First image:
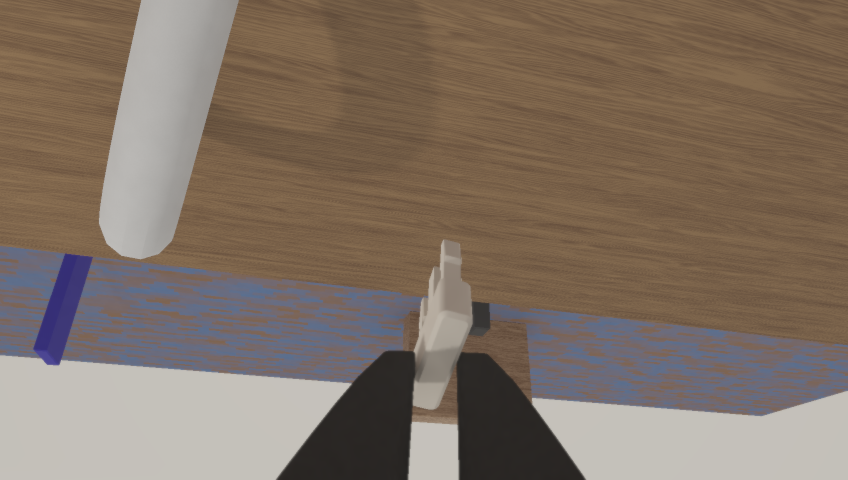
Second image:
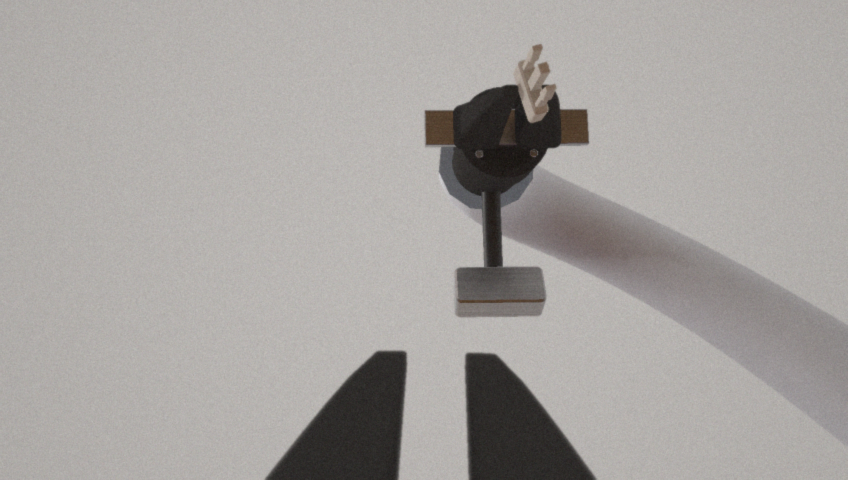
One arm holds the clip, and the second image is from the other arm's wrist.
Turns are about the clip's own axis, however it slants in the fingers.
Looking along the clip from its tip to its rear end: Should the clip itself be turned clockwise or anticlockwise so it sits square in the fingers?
Clockwise

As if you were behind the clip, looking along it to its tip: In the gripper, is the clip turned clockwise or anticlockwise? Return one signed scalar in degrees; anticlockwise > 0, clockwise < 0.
-16
